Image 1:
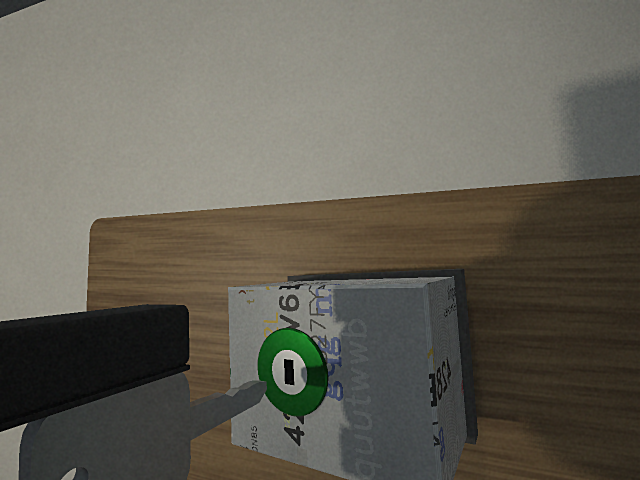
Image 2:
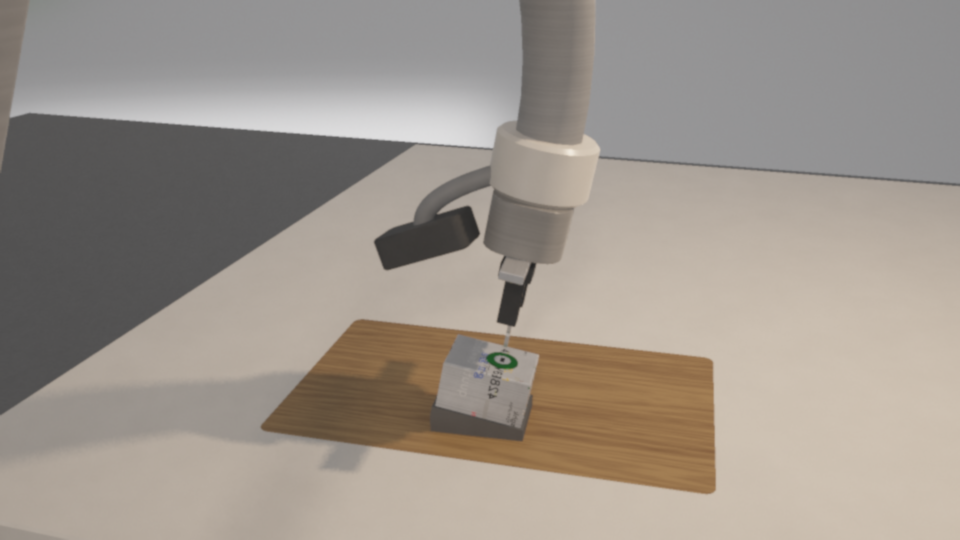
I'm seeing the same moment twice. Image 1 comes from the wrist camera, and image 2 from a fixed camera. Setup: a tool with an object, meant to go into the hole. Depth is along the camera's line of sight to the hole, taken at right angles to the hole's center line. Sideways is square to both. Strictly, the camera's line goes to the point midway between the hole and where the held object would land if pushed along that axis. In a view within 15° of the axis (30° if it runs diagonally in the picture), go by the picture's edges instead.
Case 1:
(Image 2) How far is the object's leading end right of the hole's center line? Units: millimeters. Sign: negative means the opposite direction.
0.0
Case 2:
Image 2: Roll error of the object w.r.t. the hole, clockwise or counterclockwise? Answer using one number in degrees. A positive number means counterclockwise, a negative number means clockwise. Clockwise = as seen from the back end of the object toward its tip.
0
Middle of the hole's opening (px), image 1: (289, 371)
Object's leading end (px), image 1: (262, 384)
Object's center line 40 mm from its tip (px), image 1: (94, 466)
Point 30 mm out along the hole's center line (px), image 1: (205, 412)
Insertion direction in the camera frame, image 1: [0.51, 0.05, 0.86]
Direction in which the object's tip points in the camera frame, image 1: [0.51, 0.05, 0.86]
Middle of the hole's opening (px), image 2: (502, 359)
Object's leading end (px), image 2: (505, 346)
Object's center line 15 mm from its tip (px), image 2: (509, 328)
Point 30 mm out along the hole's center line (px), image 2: (510, 324)
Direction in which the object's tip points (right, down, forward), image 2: [-0.18, 0.91, 0.38]
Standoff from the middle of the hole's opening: 11.7 mm
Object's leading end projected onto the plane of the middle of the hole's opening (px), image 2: (502, 359)
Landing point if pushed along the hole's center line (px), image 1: (289, 371)
